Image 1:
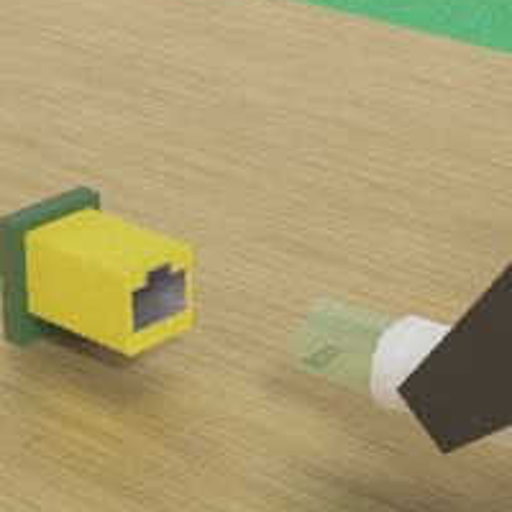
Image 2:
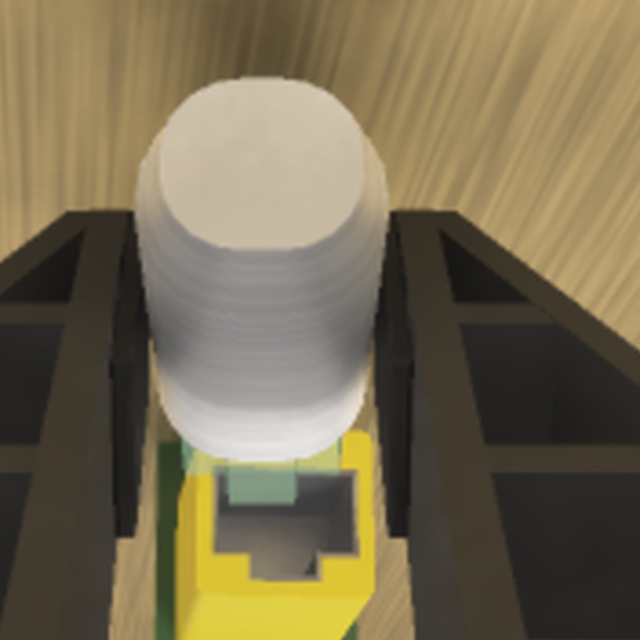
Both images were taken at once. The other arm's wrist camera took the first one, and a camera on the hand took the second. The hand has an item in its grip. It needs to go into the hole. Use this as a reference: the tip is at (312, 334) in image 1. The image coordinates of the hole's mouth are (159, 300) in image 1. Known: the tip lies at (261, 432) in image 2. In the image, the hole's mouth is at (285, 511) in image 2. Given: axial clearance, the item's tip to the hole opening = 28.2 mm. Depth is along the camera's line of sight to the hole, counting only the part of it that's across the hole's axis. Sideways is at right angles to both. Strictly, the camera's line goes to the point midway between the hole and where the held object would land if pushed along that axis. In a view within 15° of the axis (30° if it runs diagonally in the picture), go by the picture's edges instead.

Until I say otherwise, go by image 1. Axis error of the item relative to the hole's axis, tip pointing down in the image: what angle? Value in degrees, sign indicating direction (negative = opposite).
3
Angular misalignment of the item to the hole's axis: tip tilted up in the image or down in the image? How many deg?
3° down
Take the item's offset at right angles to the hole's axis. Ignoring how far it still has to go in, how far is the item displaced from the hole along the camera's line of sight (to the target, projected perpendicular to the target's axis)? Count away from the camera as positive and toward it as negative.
+3.7 mm
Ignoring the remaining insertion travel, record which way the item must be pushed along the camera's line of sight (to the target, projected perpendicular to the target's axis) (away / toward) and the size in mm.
Toward, 3.7 mm
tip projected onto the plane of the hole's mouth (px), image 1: (181, 282)
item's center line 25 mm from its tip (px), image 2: (261, 324)
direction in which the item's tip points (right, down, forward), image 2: [0.00, 0.42, 0.91]
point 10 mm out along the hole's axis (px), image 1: (204, 318)
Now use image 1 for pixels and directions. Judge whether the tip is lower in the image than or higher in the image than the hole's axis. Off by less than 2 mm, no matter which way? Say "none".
higher
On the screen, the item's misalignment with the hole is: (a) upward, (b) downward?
(a) upward
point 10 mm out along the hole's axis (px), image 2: (299, 481)
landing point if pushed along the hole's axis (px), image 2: (226, 524)
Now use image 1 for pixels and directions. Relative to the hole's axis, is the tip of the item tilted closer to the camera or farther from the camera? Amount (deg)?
5° closer
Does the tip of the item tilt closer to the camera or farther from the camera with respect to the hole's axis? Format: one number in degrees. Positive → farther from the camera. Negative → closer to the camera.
-5
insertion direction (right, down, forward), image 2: [-0.11, 0.41, 0.90]
